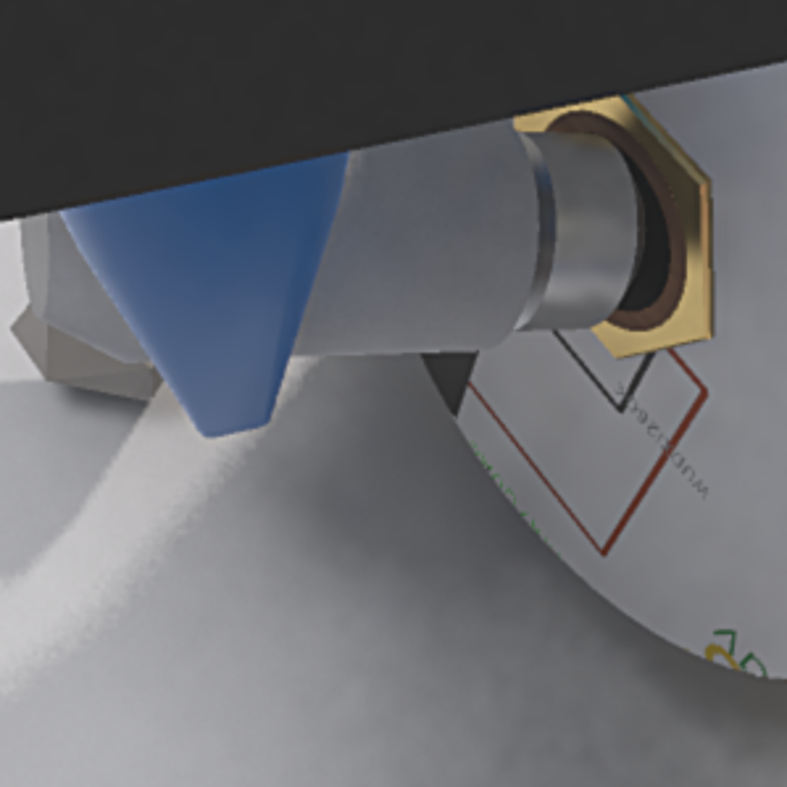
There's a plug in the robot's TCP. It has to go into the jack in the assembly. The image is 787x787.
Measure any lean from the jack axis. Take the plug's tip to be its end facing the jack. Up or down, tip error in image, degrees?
Down 22°
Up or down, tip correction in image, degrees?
Up 22°
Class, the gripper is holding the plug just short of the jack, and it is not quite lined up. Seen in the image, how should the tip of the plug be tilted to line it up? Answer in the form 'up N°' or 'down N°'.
up 22°
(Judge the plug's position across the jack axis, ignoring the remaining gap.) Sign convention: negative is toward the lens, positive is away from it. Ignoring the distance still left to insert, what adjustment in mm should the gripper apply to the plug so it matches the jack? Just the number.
4.8
